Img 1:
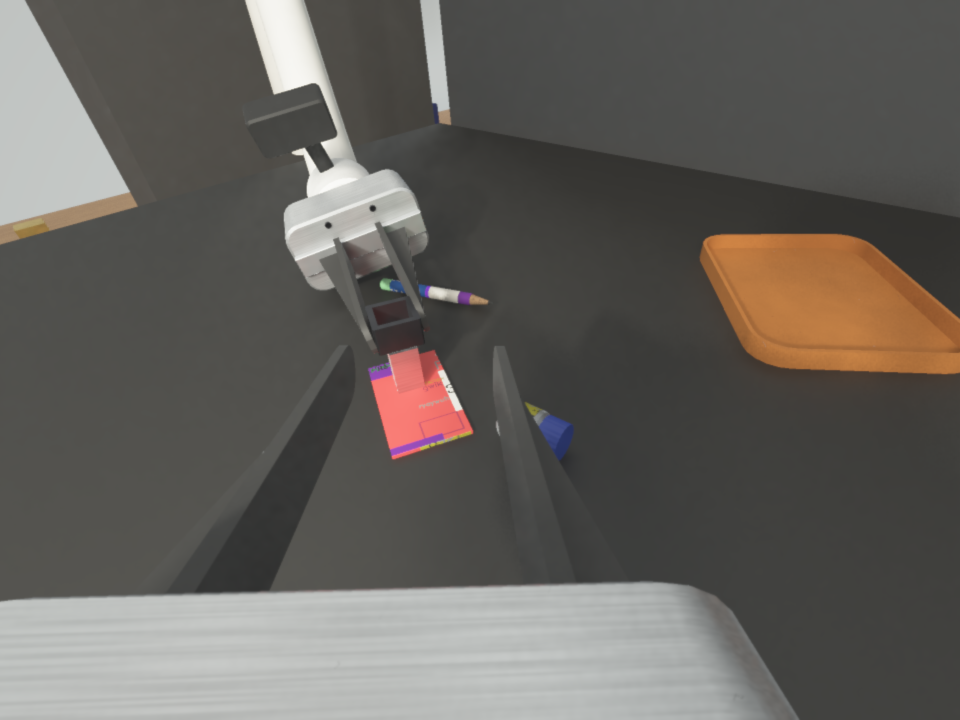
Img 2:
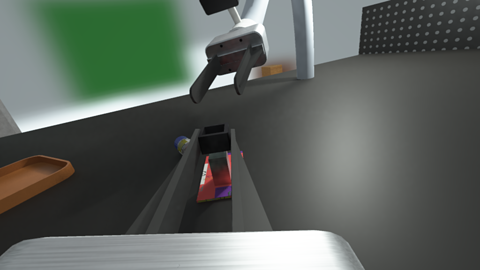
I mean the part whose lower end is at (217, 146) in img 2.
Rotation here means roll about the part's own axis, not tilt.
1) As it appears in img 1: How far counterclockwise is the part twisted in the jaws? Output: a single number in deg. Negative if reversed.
0
